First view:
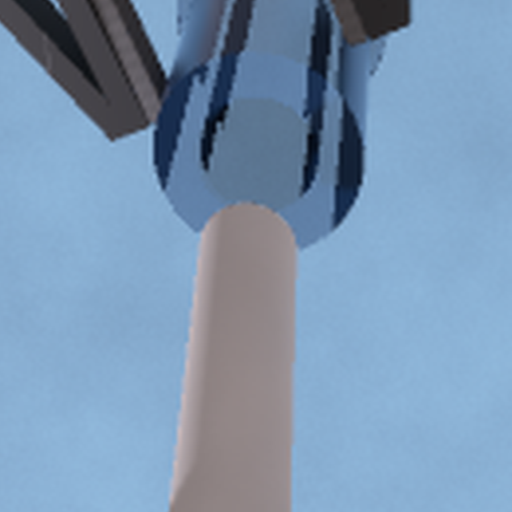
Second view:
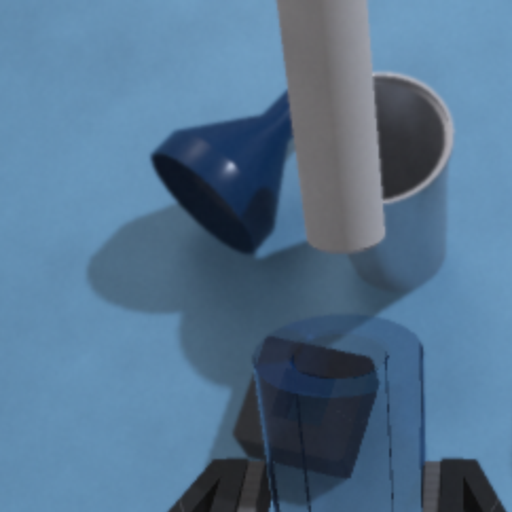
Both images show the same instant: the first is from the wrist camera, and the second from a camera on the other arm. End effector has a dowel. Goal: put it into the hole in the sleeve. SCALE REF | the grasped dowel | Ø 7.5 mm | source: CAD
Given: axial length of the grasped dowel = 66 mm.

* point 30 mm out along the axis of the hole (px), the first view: (230, 326)
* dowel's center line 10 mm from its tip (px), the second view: (335, 133)
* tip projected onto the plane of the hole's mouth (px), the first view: (257, 190)

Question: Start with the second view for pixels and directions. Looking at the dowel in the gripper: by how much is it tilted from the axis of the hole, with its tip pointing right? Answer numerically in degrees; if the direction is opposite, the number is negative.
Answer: 2
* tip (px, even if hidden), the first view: (248, 246)
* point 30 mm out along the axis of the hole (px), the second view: (312, 28)
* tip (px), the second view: (346, 240)
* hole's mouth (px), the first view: (259, 157)

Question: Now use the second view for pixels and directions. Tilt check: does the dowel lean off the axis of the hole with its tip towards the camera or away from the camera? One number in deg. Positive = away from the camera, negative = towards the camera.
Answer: -1

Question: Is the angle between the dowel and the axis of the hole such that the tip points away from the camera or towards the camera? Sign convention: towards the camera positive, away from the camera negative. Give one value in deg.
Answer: 1
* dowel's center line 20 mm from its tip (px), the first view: (240, 370)
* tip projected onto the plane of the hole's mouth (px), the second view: (353, 341)
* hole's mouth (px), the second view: (338, 353)

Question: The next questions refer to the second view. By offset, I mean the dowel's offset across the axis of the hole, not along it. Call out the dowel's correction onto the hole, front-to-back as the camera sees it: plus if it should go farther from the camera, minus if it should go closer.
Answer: -2 mm
